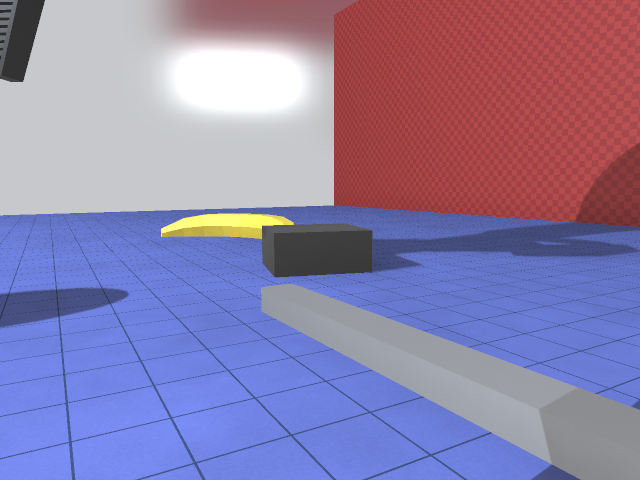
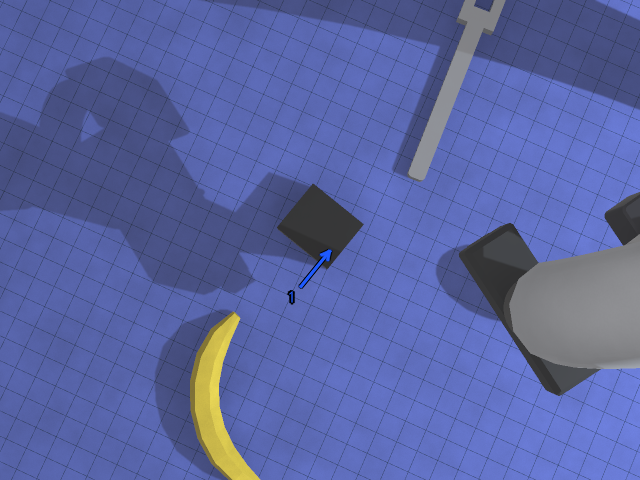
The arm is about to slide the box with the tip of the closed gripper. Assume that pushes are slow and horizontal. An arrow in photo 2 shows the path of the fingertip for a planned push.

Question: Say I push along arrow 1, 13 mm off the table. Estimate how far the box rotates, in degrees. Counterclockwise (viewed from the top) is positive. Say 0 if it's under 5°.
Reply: 22
